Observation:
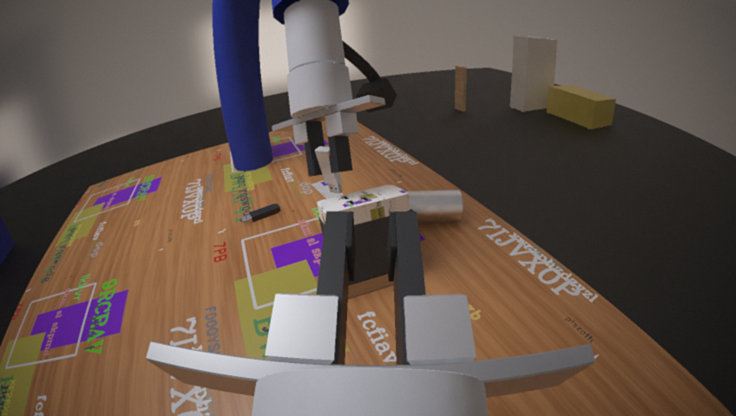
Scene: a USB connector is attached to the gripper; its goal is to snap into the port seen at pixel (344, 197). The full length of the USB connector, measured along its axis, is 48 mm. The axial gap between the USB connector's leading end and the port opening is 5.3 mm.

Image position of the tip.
[336, 191]

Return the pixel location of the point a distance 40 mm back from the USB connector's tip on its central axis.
[325, 156]

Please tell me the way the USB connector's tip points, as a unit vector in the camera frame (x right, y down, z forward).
[0.20, 0.78, 0.60]

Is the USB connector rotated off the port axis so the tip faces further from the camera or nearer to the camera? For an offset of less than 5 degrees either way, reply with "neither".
Further

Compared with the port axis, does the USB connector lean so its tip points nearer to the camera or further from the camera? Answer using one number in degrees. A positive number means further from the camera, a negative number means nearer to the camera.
+20

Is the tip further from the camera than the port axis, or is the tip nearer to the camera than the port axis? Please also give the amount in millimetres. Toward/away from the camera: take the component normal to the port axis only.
Unclear from this view: somewhere between 1.0 mm nearer and 16.0 mm further. I'd look again from closer, or from another side.

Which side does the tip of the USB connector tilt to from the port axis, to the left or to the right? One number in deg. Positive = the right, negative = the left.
+5

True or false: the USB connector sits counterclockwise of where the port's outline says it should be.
True.

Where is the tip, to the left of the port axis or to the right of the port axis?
Left
